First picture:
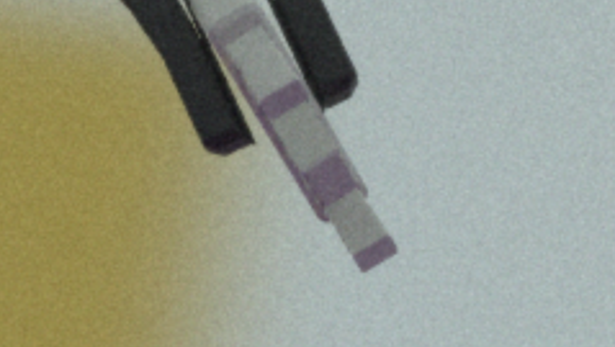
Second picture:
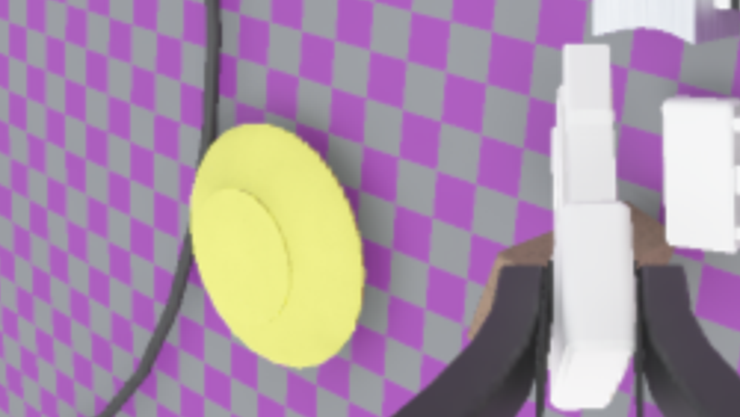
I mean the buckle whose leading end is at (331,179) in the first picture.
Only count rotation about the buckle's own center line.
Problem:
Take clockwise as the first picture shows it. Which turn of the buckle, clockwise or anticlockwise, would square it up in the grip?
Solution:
Clockwise
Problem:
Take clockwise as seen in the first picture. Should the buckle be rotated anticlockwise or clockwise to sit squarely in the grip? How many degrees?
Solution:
6° clockwise
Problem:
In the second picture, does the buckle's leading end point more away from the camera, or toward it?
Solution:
Away
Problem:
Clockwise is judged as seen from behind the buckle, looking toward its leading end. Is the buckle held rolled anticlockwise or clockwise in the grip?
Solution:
Clockwise
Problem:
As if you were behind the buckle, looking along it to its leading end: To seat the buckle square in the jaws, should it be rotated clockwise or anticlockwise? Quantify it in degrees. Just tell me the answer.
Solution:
6° anticlockwise
